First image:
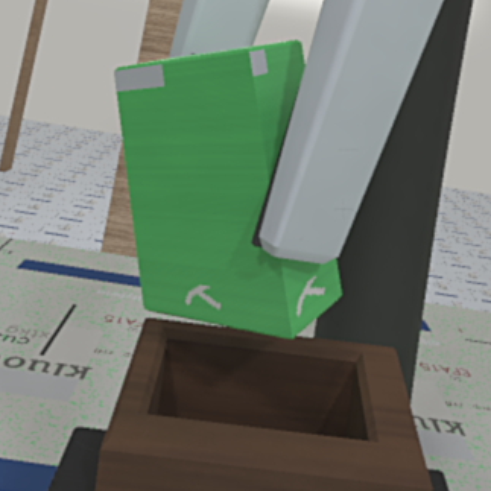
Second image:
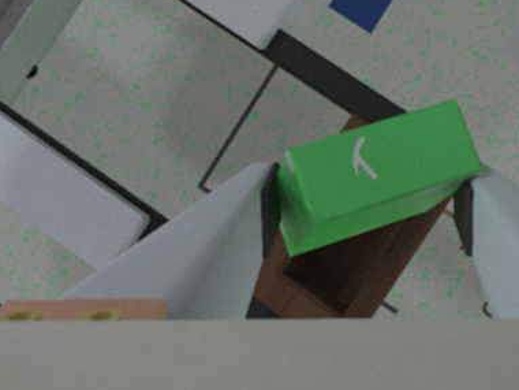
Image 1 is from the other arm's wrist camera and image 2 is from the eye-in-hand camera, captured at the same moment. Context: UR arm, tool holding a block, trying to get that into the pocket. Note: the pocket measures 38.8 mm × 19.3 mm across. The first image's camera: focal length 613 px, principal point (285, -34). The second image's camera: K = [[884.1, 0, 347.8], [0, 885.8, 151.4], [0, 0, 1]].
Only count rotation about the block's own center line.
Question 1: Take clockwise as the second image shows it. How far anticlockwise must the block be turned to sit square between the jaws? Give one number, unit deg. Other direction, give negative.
-19
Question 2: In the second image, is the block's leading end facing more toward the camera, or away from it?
Away
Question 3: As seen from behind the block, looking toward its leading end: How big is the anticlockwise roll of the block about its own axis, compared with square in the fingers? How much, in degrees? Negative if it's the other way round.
19
